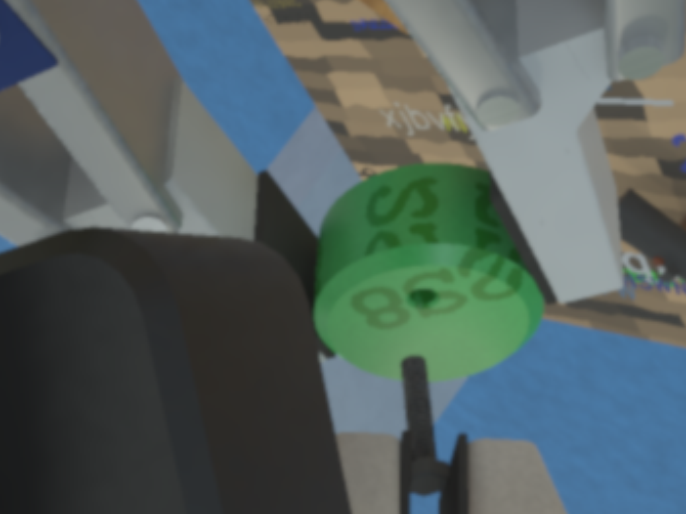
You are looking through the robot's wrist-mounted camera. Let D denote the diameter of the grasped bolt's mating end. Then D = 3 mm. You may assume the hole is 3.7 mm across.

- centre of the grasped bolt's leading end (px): (413, 362)
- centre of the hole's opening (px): (422, 298)
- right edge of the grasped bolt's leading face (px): (426, 360)
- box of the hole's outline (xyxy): [409, 290, 436, 306]
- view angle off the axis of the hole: 53°
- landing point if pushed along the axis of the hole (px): (416, 187)

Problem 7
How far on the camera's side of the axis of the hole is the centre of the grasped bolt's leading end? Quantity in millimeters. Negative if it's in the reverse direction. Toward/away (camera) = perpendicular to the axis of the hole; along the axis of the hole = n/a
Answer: +22.4

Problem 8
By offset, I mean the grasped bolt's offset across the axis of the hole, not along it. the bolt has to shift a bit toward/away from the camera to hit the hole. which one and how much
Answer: away, 22.4 mm

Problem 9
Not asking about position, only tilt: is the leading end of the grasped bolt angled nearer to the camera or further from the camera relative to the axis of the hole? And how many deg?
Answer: 2° further

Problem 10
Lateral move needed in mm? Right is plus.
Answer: 1.1 mm
